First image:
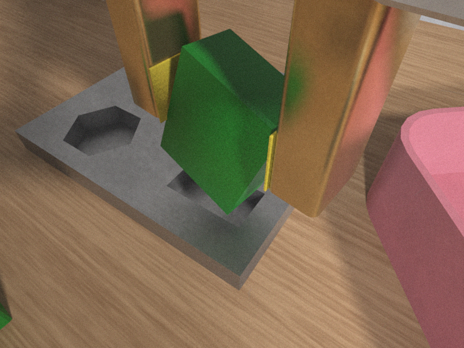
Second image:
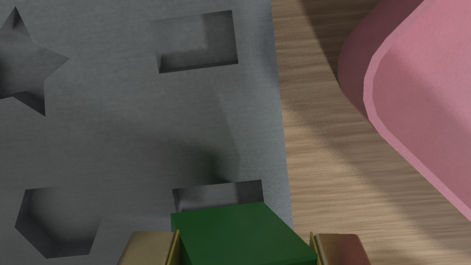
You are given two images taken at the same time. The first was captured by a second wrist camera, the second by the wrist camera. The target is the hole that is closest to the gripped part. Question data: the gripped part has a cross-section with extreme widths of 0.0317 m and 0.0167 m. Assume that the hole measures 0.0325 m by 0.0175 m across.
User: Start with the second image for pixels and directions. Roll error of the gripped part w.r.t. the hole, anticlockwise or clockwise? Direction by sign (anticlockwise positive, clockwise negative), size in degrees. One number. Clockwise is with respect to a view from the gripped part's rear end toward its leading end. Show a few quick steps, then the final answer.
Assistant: Across its leading end, its midline runs from (173, 236) to (259, 223)
Matched to the hole, that would run from (174, 241) to (259, 218)
So it's rolled about 7° clockwise
=> -7

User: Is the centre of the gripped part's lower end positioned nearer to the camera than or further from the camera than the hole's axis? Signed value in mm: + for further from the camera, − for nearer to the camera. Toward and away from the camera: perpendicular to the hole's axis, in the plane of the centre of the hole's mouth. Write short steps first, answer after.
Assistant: The second image: leading end at (217, 229), hole at (219, 205)
The first image: leading end at (210, 168), hole at (215, 189)
Let g be the gap along the axis, d the offset away from the second image's camera, and s the offset to the right in the second image
s ≈ 0.4 mm
In the second image it looks 7.9 mm out along the axis: 0.46 g + 0.89 d = 7.9
In the first image it looks 7.4 mm out along the axis: 0.63 g - 0.47 d - 0.63 s = 7.4
Solving: g = 13.5 mm, d = 1.9 mm
=> 1.9

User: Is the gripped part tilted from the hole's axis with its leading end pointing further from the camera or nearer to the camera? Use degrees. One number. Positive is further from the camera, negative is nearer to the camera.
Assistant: 8

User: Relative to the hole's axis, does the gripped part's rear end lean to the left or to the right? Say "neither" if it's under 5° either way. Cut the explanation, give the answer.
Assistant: Right
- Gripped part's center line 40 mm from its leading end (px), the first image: (252, 78)
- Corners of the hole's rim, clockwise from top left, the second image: (171, 189), (261, 179), (266, 222), (179, 231)
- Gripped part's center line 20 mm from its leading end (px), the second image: (235, 257)
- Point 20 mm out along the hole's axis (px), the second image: (215, 234)
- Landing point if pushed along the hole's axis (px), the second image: (220, 210)
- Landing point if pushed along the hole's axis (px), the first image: (212, 193)

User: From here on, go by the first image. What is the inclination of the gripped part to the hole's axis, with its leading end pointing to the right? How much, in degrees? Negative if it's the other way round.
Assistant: -17

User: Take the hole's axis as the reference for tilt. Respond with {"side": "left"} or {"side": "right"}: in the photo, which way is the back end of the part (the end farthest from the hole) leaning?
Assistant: {"side": "right"}
